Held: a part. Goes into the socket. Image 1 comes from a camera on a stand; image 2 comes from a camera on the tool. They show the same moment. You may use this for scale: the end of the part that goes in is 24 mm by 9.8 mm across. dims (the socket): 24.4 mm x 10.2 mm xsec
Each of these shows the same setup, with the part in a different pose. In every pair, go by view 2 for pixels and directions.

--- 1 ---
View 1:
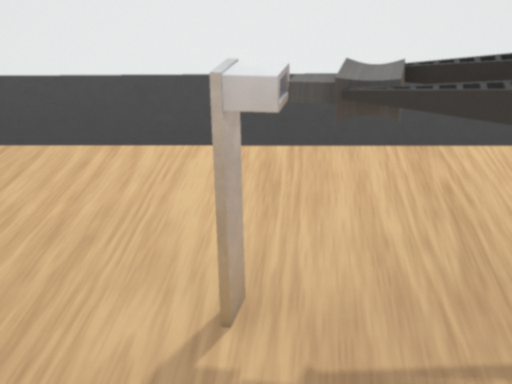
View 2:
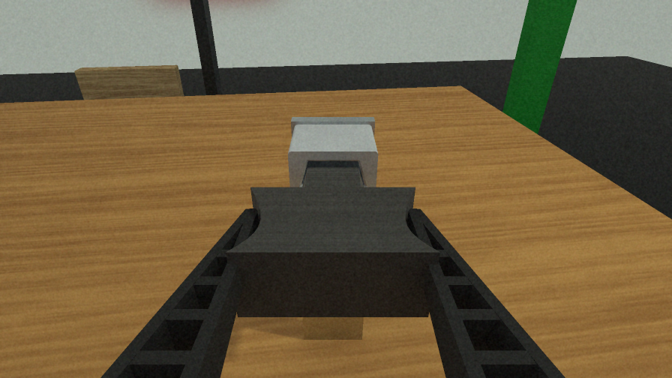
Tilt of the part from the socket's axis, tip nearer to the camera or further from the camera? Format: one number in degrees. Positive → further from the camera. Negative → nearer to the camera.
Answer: 0

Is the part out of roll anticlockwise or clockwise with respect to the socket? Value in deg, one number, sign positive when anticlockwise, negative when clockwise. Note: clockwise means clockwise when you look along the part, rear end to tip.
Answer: 0

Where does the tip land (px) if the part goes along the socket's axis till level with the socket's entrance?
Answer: (333, 173)

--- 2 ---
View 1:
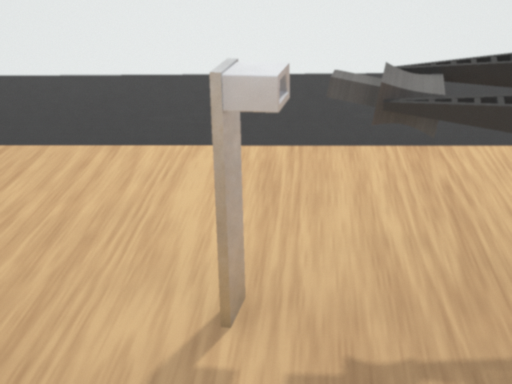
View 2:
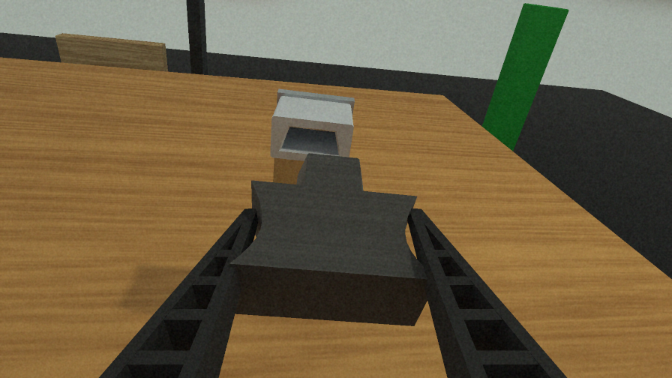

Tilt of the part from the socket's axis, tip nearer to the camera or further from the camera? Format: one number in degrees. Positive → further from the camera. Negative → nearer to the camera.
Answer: -11

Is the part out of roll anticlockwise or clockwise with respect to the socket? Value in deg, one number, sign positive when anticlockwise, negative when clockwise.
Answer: 0

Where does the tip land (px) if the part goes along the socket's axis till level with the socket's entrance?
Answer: (332, 141)

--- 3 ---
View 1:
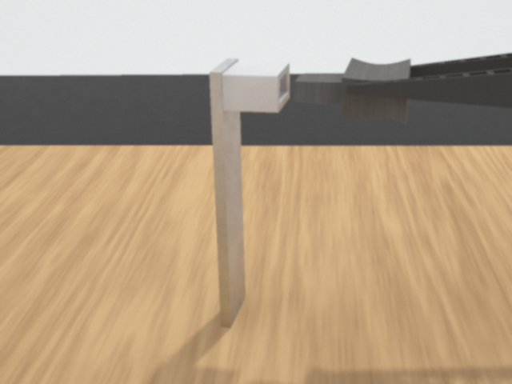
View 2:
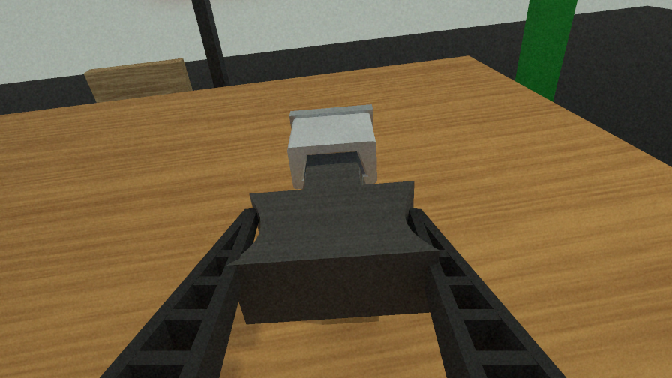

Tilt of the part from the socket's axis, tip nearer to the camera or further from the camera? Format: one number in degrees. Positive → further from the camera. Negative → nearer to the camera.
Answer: 0

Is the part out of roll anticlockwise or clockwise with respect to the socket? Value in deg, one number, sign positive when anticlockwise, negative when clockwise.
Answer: 0

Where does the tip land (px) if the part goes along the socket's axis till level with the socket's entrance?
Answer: (333, 166)

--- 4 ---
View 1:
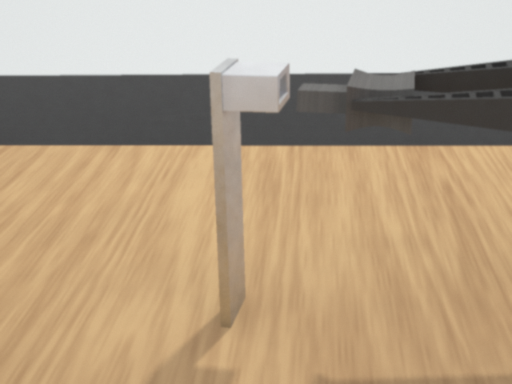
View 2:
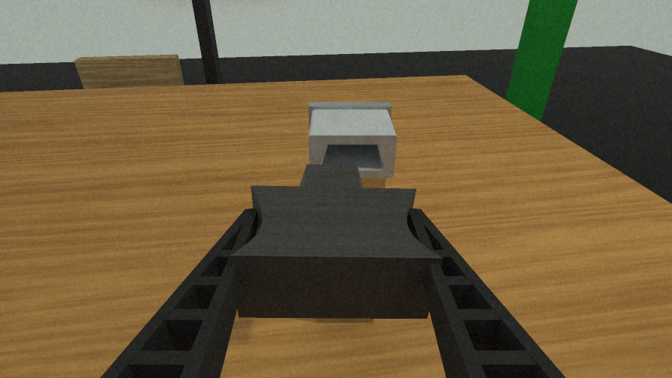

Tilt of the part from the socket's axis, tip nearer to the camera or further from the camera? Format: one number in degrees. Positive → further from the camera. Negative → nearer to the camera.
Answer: -1

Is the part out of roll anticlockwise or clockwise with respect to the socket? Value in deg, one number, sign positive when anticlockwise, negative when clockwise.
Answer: -2

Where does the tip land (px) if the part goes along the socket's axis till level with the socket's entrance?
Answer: (331, 163)

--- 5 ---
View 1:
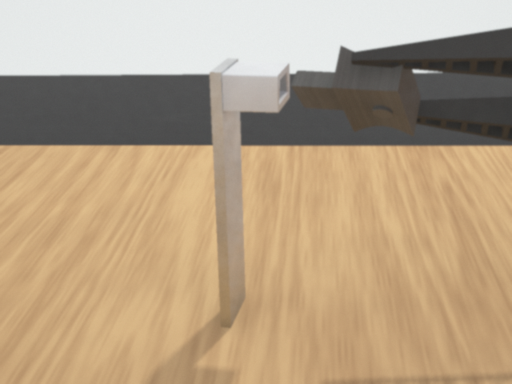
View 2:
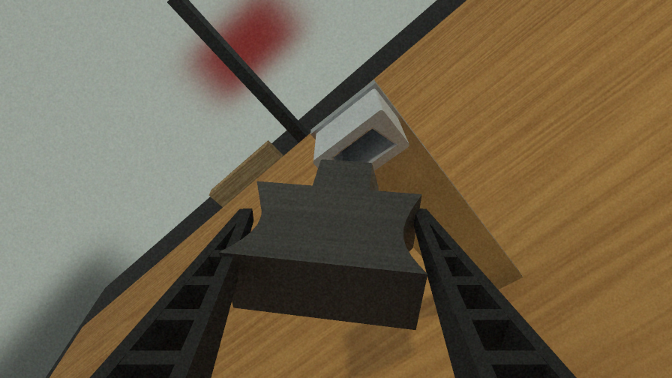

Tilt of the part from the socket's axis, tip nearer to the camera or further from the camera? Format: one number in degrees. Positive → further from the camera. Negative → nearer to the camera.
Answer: -5

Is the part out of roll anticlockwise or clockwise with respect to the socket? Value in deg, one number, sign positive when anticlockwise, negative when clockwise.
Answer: -39

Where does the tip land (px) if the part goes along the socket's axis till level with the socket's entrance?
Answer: (345, 161)

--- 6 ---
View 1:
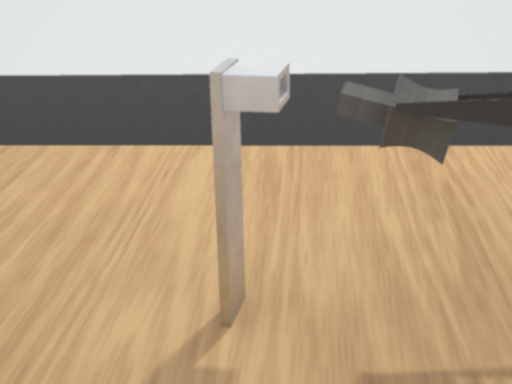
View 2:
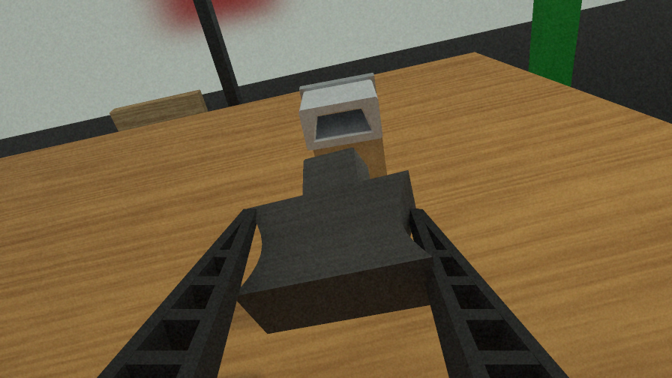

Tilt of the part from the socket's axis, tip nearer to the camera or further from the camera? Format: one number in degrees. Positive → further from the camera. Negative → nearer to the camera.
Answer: -13

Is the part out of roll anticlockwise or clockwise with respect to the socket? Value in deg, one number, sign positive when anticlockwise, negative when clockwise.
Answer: +6

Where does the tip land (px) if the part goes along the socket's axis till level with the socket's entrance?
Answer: (332, 132)
